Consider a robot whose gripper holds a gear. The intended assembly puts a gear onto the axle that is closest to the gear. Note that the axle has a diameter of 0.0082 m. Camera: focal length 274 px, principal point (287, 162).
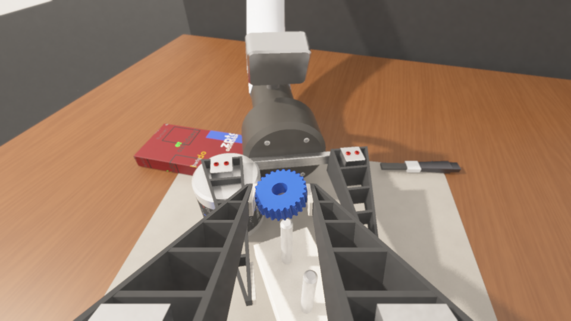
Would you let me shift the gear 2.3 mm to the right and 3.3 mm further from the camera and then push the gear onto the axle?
No. Tilt the gear's top 10° to the right, pivoting on its bottom. Then make that move, and push it straight on.
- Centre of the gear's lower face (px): (282, 198)
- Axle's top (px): (286, 222)
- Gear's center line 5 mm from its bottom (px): (280, 193)
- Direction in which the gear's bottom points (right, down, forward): [0.18, 0.71, 0.68]
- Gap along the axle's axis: 28.9 mm
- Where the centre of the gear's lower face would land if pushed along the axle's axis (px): (283, 227)
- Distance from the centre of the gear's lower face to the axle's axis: 4.1 mm
